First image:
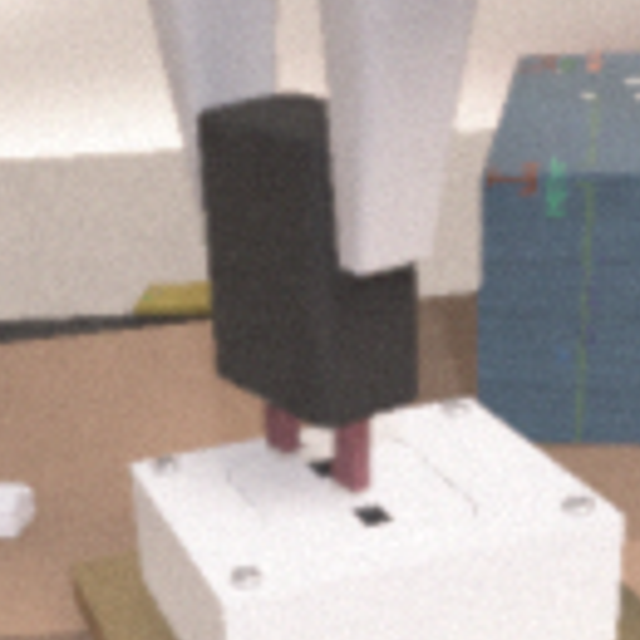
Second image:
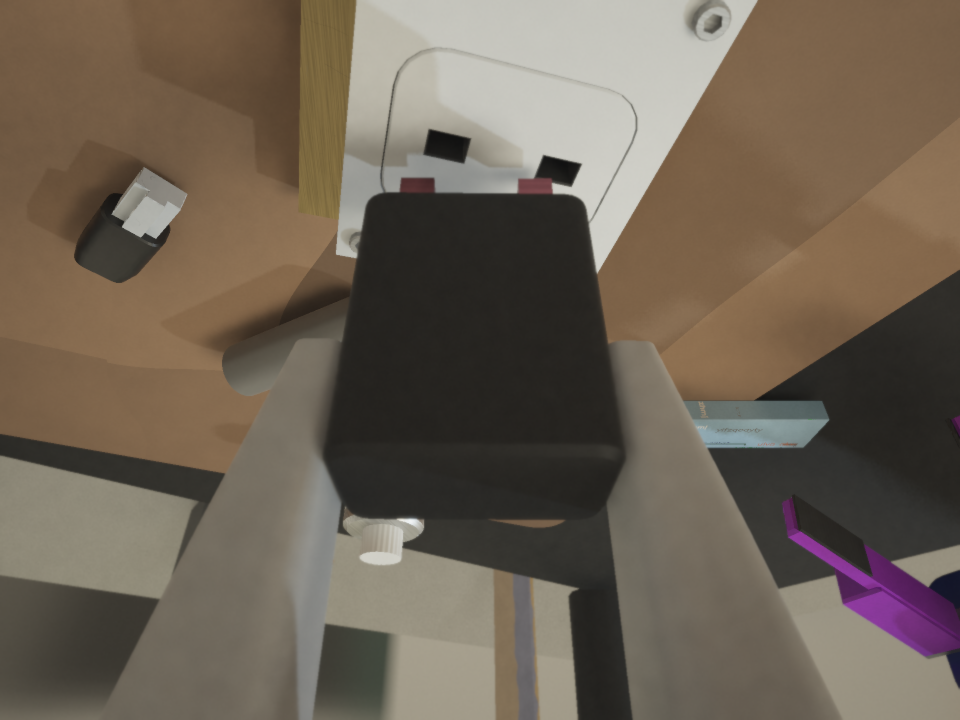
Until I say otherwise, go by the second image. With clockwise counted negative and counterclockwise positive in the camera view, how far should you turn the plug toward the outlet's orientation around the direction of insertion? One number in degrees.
-14°
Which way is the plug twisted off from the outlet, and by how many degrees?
Counterclockwise, 14°
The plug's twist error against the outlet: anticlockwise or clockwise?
The twist error is anticlockwise.
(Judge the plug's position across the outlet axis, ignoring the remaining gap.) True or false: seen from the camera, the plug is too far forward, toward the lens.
False
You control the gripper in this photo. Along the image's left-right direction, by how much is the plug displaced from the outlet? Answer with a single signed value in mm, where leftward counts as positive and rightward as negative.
+5 mm
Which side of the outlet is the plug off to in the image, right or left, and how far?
Left, 5 mm
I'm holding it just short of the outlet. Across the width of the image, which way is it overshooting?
To the left.
